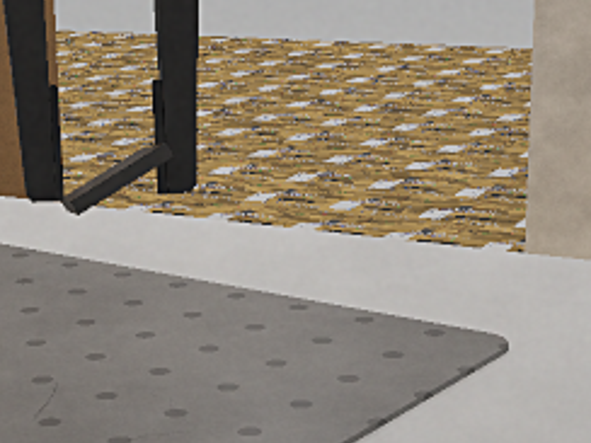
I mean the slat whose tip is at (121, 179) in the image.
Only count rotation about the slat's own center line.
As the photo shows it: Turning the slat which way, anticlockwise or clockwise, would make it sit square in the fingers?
Clockwise
